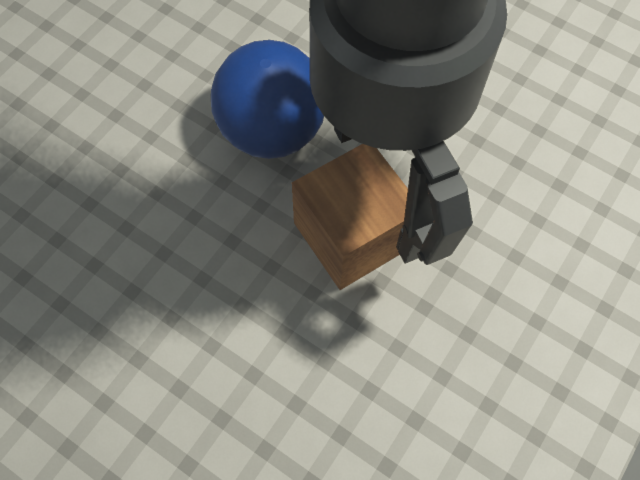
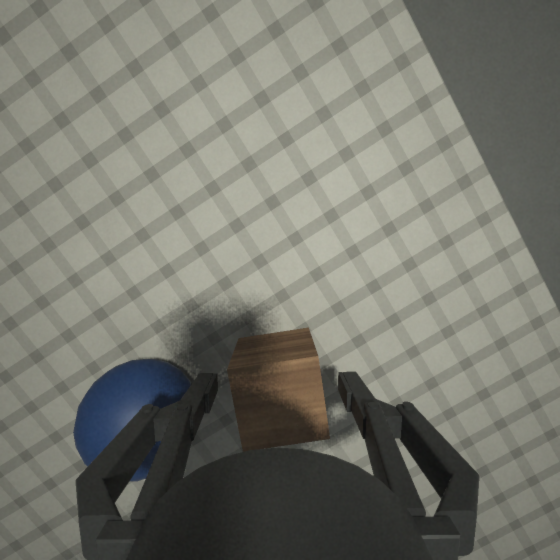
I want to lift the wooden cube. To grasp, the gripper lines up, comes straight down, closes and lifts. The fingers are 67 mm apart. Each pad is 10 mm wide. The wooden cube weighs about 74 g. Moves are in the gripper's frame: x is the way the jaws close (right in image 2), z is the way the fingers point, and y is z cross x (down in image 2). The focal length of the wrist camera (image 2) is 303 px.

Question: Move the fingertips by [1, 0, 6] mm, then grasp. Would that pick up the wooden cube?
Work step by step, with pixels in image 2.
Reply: Open fingertips: [221, 376] and [337, 375]
Their height above the table: 39 mm
Way in: clear.
The fingers overlap it by 10 mm from their tips.
Width at the pads: 51 mm
Once gripped, the pads press on it about 5° from head-on.
Weight: about 74 g
Center of mass: [279, 382], 12 mm horizontally from the middle of where it's gripped
The pads can hold that.
Answer: Yes

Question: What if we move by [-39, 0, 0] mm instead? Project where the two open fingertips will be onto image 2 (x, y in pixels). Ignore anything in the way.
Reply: [147, 382] and [268, 381]
